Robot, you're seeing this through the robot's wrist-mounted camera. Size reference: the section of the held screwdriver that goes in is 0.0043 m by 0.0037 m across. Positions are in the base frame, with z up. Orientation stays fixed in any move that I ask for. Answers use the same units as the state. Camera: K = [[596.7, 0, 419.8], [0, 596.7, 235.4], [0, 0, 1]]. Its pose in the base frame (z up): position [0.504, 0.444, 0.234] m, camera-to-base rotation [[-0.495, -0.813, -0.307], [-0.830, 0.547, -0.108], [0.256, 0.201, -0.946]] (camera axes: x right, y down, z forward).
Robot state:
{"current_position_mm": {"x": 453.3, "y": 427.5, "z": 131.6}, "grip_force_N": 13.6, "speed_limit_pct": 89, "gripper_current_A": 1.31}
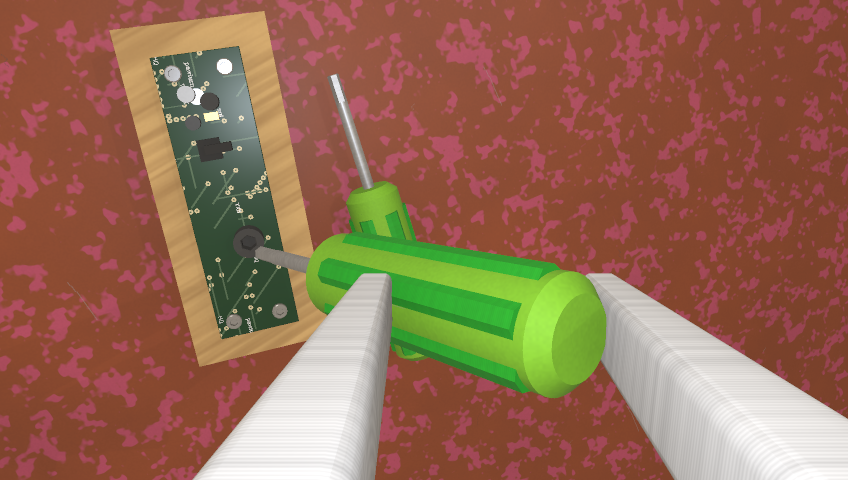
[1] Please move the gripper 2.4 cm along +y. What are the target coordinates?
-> {"x": 453.3, "y": 451.5, "z": 131.6}

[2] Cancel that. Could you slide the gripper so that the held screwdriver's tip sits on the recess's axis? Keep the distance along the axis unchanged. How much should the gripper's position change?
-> {"x": 2.4, "y": 2.8, "z": 0.0}
